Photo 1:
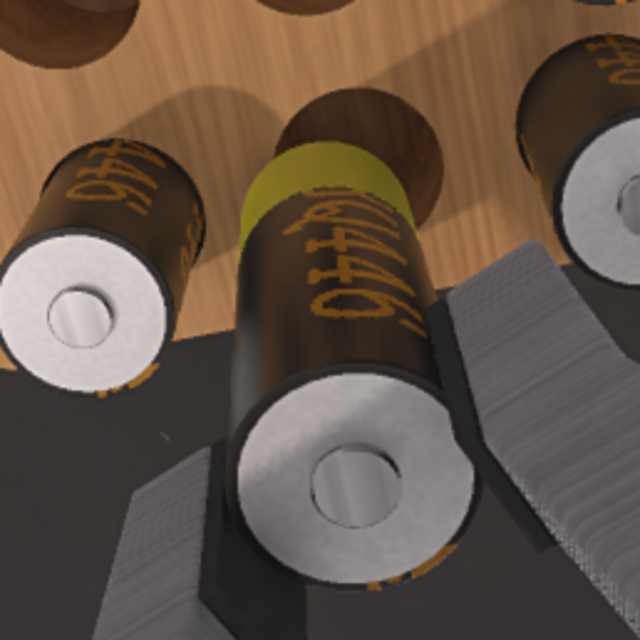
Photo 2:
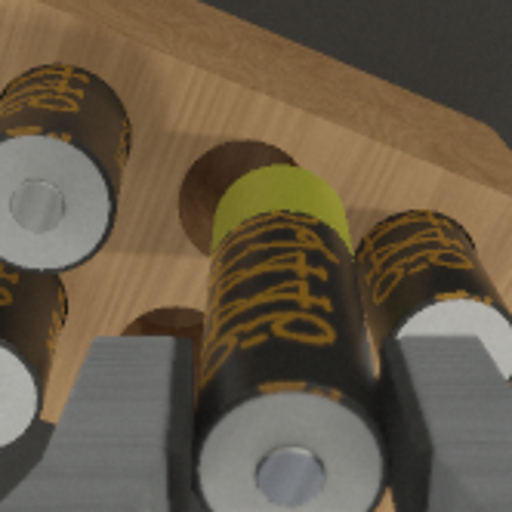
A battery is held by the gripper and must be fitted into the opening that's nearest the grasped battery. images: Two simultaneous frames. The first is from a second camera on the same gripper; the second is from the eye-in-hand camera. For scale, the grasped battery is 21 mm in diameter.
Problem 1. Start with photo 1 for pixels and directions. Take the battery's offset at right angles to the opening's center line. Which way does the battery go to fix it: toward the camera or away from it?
Toward the camera, 3.1 mm.

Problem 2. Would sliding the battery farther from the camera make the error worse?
Yes

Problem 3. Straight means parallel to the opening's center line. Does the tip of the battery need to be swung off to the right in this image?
Yes.

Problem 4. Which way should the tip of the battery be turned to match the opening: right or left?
Right

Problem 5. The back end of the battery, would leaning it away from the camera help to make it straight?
Yes

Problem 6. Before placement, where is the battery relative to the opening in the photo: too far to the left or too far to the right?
It's too far to the left.
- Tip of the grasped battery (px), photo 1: (325, 224)
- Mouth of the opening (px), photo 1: (357, 172)
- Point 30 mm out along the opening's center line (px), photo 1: (359, 251)
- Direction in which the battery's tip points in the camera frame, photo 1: [-0.03, -0.42, 0.91]
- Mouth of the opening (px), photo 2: (244, 205)
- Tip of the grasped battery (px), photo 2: (280, 228)
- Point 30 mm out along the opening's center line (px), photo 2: (254, 276)
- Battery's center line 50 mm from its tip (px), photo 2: (286, 380)
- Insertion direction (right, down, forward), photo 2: [-0.05, -0.48, 0.87]
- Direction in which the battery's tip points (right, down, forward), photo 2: [0.01, -0.48, 0.87]
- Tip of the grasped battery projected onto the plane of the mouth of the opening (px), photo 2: (275, 203)
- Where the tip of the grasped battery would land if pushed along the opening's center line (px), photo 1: (327, 195)
